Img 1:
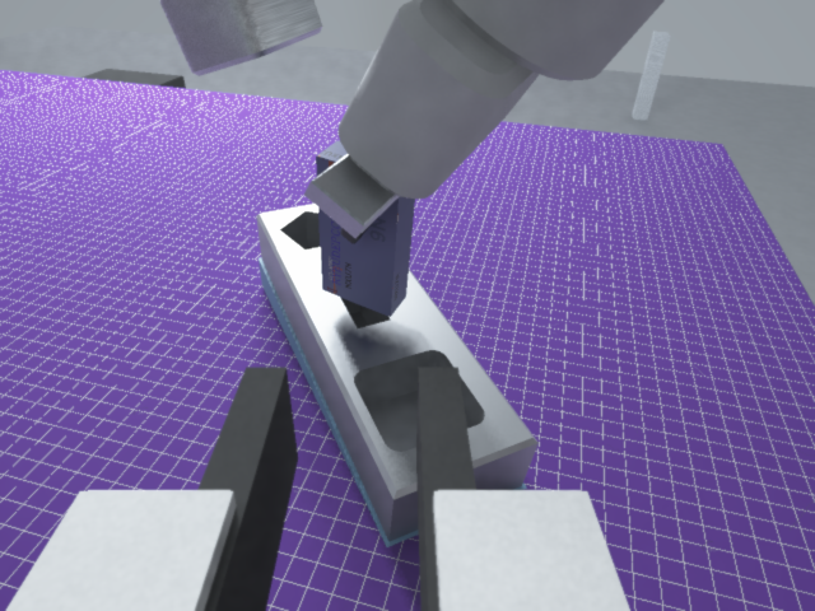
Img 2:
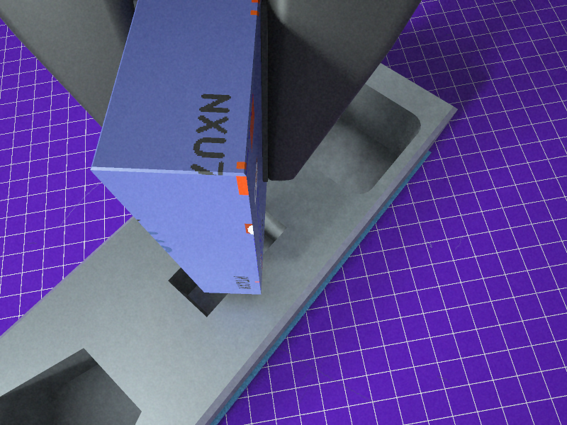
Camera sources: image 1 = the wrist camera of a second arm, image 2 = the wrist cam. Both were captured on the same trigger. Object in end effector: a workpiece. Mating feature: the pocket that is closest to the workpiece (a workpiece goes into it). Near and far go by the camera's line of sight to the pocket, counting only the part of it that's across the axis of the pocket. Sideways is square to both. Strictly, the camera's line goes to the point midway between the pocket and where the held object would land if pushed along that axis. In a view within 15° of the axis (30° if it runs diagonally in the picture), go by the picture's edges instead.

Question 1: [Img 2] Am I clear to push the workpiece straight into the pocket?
Not yet. Twist the workpiece 38.5° clockwise, as seen from its rear end. Shift the workpiece 4.1 mm left and 2.3 mm toward the camera. Then guide it straight in.

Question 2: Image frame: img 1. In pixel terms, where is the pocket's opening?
[359, 299]

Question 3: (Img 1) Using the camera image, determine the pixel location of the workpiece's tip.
[364, 293]

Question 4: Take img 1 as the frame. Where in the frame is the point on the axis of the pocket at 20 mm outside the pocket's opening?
[360, 263]

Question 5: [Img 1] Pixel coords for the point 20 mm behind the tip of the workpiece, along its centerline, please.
[364, 256]

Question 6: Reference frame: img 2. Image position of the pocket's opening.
[229, 253]

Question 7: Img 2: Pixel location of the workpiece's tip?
[237, 233]

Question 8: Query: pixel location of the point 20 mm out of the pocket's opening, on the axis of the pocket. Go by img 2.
[218, 229]

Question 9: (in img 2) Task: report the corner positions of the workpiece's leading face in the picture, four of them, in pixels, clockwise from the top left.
[217, 179], [266, 181], [261, 294], [204, 292]

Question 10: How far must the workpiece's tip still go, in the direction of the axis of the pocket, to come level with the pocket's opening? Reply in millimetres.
7.1 mm

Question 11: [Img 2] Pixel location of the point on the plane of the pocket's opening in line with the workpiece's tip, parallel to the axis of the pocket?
[240, 241]

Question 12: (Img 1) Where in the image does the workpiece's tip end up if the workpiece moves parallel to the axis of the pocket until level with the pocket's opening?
[363, 306]

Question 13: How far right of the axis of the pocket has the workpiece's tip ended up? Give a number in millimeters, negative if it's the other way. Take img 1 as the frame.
+1.9

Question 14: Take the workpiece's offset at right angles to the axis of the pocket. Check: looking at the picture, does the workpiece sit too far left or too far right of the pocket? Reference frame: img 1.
Too far right

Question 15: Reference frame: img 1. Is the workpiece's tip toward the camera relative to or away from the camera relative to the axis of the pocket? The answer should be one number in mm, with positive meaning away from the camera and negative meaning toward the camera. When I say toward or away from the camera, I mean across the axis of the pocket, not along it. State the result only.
-4.3

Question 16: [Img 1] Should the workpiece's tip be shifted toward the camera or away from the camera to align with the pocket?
away
